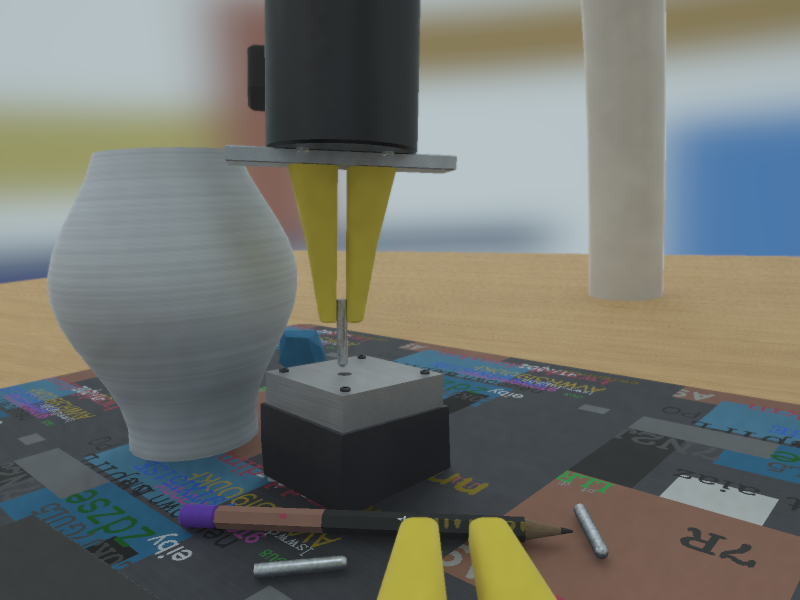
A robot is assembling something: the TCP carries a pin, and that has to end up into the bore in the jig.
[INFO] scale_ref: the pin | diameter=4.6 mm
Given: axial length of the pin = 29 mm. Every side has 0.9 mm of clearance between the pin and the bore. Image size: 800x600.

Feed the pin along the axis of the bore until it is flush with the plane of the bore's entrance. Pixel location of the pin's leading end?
(342,371)
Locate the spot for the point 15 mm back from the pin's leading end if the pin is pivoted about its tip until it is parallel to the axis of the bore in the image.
(342,332)
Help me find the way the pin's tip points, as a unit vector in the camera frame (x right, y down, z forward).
[0.01, 0.99, 0.12]
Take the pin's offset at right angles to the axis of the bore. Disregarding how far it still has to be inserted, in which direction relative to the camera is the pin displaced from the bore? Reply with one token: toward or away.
away
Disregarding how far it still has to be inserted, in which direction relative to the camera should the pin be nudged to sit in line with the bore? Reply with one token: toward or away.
toward
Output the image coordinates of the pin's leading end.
(342,367)
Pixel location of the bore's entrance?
(344,374)
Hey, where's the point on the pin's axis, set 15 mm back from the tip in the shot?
(342,332)
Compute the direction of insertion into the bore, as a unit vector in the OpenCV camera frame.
[-0.01, 0.99, 0.11]
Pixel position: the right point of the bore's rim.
(352,373)
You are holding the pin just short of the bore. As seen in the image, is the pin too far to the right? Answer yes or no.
No
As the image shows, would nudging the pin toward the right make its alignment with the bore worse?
No
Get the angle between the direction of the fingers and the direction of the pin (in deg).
2
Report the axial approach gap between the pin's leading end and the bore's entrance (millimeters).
1.9
